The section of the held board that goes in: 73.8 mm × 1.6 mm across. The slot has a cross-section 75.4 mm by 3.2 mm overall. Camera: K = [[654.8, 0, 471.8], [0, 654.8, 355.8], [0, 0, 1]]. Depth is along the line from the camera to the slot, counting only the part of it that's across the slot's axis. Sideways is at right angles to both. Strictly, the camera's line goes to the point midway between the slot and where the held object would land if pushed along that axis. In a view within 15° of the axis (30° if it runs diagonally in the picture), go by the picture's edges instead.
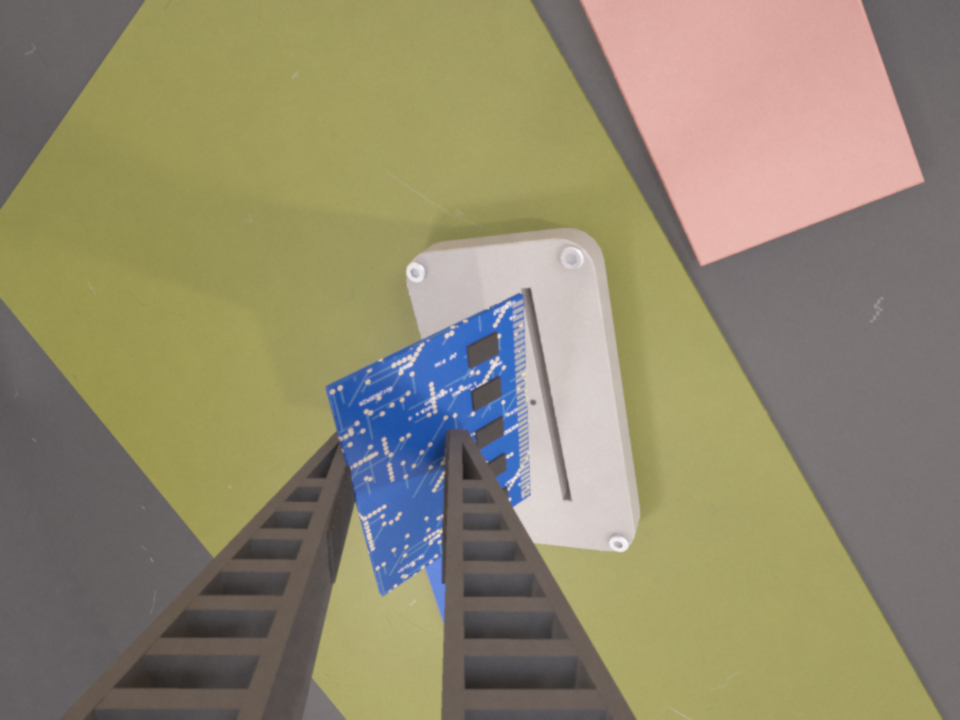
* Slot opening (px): (547, 402)
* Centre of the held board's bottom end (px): (526, 404)
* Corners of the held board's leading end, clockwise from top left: (520, 297), (524, 299), (531, 491), (527, 488)
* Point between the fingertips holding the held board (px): (404, 449)
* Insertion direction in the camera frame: [0.39, -0.45, 0.80]
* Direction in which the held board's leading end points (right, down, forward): [0.78, -0.41, 0.47]
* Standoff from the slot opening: 14.2 mm
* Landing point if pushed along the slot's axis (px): (541, 381)
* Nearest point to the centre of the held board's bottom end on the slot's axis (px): (533, 427)

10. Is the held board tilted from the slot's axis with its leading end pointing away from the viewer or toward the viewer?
Toward

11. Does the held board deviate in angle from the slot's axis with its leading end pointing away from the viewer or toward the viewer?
Toward

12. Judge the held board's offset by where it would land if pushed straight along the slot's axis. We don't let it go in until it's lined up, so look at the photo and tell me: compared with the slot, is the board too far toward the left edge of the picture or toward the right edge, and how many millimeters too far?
Toward the left edge, 5.1 mm

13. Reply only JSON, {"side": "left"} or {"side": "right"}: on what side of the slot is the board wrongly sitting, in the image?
{"side": "left"}

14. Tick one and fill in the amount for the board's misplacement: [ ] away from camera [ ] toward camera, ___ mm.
Toward camera, 5.6 mm

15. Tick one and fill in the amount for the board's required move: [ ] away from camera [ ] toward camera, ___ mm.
Away from camera, 5.6 mm

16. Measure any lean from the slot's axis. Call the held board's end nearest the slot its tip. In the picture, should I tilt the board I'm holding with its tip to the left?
Yes

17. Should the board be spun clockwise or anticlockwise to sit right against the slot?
anticlockwise

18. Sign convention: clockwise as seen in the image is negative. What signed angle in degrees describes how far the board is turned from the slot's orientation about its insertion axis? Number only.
-14
